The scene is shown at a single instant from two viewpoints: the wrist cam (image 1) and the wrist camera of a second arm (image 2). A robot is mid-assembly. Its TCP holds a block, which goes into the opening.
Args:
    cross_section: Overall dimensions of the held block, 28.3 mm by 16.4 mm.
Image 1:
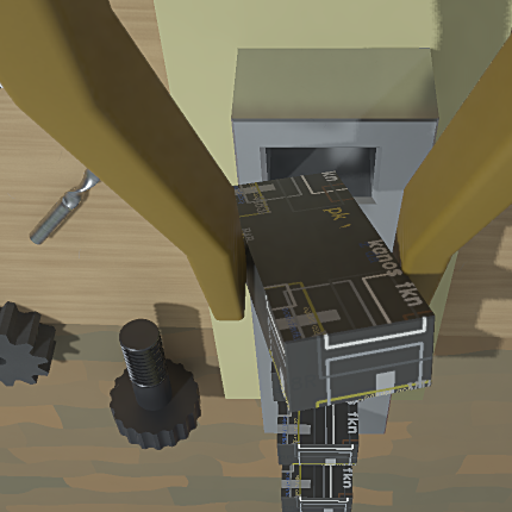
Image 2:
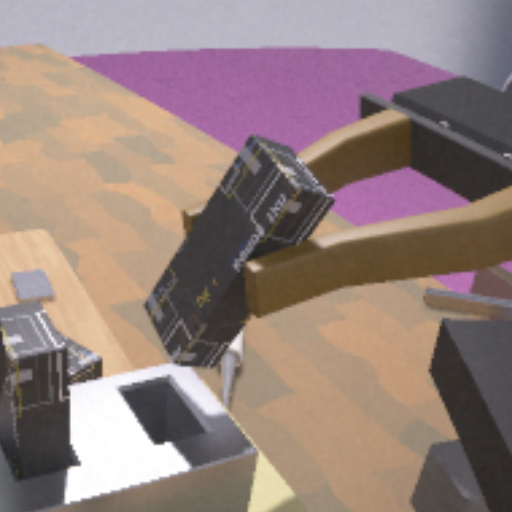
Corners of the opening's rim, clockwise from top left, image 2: x=120, y=388, x=168, y=377, x=207, y=428, x=156, y=442
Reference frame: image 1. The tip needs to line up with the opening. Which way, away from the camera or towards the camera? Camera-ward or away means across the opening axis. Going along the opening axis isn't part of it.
Away
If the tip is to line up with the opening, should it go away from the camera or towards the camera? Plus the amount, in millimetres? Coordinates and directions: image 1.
Away, 8 mm
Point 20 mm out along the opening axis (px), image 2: x=166, y=360
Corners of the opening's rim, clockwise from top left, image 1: x=265, y=151, x=376, y=151, x=372, y=200, x=268, y=200
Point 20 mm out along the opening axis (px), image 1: x=320, y=228
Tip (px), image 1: x=283, y=207
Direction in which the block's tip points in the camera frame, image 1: [-0.22, -0.56, 0.80]
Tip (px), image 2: x=177, y=337
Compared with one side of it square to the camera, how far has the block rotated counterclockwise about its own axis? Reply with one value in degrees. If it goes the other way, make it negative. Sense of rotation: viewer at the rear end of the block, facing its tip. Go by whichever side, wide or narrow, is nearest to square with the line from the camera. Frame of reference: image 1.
-20
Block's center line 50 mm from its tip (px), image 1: x=331, y=305
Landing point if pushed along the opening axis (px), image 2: x=173, y=386
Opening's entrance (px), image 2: x=162, y=408
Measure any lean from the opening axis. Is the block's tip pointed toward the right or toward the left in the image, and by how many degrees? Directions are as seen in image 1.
Toward the left, 13°
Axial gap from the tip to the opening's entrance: 21 mm
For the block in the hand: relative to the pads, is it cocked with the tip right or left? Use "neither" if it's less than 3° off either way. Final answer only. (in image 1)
Left
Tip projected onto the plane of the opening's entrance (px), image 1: x=285, y=152
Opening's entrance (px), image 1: x=320, y=176
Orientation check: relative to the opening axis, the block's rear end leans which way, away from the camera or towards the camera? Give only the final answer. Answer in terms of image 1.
Towards
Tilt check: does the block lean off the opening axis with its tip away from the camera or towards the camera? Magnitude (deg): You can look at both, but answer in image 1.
Away, 21°
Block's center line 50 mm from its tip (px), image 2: x=255, y=222
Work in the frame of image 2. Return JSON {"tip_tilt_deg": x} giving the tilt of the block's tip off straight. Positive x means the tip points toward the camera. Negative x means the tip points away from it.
{"tip_tilt_deg": -3}
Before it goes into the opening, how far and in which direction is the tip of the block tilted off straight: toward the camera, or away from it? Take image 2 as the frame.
3° away from the camera
